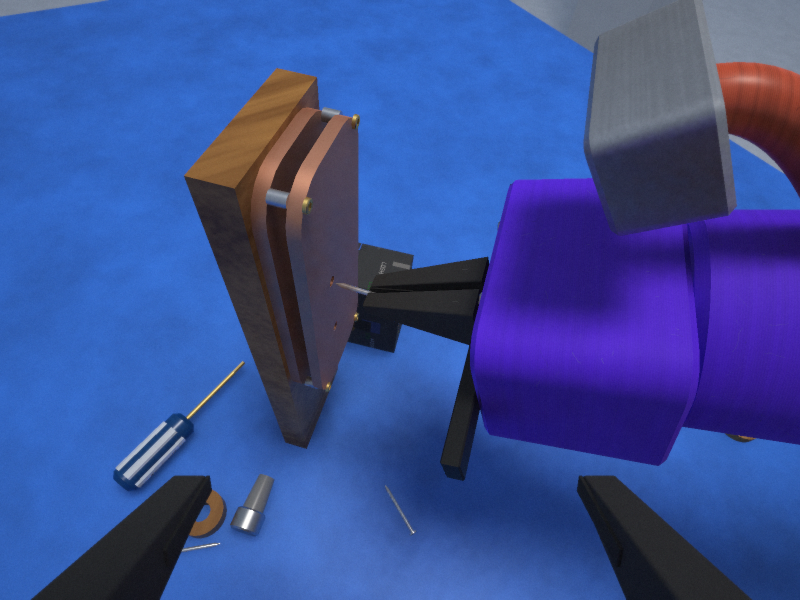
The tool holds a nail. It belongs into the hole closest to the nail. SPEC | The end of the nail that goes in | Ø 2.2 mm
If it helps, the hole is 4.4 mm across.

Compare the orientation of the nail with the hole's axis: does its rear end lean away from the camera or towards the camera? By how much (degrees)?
Can't tell exactly from this view: somewhere between 23.0° towards and 6.0° away. I'd look again from closer, or from another side.
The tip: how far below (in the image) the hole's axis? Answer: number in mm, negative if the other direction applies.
1
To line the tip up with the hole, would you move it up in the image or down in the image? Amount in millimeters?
Up, 1 mm
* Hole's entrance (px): (332, 280)
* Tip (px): (335, 283)
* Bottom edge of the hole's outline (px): (330, 286)
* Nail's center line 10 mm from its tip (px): (358, 290)
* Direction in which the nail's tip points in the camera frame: [-0.95, -0.29, 0.07]
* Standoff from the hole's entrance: 1 mm
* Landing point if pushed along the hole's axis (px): (332, 282)
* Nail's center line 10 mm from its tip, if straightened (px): (358, 289)
